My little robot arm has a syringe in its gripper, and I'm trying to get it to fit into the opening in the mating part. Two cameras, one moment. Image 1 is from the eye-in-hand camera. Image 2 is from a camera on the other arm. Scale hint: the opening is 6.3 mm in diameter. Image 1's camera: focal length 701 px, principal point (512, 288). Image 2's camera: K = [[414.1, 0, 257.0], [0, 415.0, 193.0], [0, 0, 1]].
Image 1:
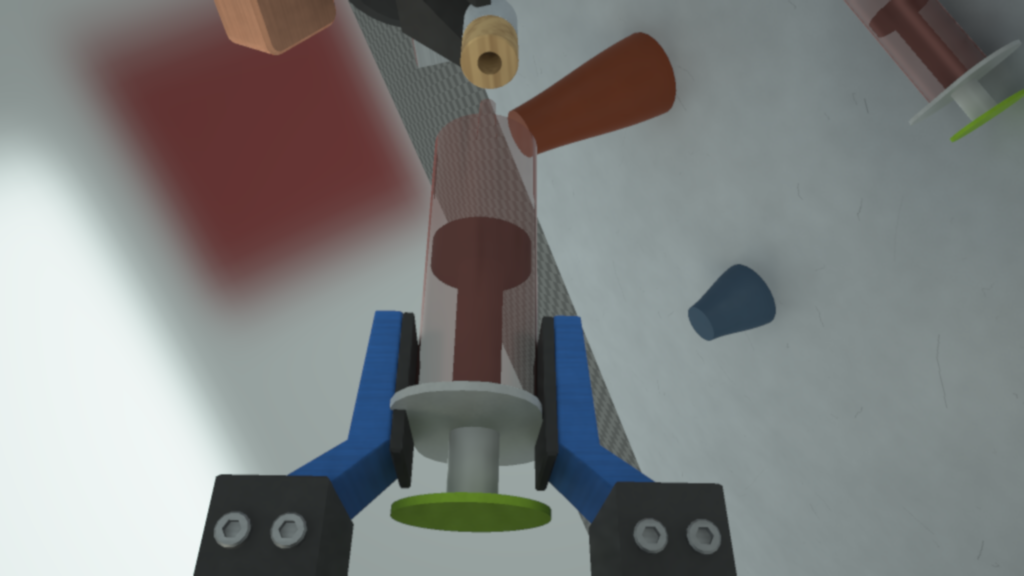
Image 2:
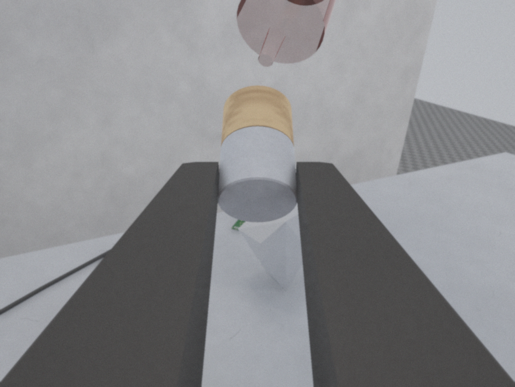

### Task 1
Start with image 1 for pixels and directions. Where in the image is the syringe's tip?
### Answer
(487, 104)

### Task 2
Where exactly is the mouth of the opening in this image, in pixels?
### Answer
(489, 63)

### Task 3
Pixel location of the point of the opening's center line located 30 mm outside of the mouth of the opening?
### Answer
(487, 127)

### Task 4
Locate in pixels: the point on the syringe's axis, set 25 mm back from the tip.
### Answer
(484, 189)

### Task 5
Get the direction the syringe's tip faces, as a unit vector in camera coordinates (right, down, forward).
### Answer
[0.01, -0.88, 0.48]

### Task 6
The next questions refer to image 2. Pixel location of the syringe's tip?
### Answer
(265, 60)

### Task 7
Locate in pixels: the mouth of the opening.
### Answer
(257, 110)

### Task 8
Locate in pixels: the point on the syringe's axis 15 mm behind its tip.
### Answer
(281, 22)

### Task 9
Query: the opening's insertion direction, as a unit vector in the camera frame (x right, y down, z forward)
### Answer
[0.00, 0.82, -0.57]

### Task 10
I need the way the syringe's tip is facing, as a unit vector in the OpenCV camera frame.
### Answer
[-0.28, 0.81, -0.51]

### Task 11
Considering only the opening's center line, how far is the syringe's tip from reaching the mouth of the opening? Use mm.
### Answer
16.7 mm

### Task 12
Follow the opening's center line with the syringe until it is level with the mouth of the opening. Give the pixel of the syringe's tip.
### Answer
(266, 109)

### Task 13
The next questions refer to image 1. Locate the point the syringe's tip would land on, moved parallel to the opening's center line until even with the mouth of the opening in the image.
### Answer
(488, 70)

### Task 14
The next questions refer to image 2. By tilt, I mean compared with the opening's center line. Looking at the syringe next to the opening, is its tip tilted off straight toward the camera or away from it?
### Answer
Its tip is tilted off away from the camera.

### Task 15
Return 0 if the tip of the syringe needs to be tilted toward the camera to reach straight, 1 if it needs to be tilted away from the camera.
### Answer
0

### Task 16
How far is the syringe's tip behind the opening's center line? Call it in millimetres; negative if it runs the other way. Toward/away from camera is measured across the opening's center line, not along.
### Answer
-0.4

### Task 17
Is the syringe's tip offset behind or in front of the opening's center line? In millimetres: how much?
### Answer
In front, 0.4 mm

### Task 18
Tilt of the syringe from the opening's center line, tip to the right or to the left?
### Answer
Left

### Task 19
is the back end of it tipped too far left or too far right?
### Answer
right

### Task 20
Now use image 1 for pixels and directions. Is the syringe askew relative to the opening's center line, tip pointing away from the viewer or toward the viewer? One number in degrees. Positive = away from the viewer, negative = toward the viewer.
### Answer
-17

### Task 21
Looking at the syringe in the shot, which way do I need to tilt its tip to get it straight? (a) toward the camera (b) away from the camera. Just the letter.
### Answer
b

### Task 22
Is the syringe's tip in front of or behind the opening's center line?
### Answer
Behind

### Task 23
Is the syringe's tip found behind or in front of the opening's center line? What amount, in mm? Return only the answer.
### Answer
Behind, 1.9 mm
